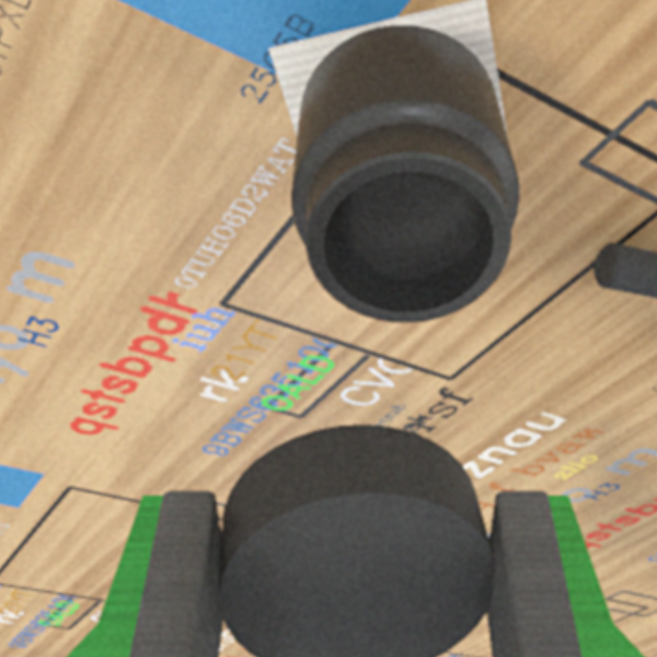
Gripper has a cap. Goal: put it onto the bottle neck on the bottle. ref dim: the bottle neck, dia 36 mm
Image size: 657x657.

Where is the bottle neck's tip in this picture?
(408, 246)
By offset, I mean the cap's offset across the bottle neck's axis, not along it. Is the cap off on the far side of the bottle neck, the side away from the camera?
Yes
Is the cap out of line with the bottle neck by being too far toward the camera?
No
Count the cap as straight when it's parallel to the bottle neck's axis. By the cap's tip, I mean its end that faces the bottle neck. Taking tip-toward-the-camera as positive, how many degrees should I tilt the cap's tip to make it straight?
5 degrees
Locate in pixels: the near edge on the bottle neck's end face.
(407, 158)
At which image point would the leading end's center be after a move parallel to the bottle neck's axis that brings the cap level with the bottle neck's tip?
(351, 361)
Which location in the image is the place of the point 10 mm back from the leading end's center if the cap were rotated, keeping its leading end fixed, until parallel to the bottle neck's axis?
(350, 574)
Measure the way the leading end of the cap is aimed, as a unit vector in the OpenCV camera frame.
[-0.09, -0.55, 0.83]
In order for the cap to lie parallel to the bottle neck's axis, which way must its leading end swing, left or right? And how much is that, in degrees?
6 degrees right
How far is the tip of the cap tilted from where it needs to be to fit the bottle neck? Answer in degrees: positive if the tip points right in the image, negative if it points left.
-6°
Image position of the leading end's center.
(350, 521)
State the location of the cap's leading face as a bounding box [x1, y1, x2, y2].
[222, 423, 477, 605]
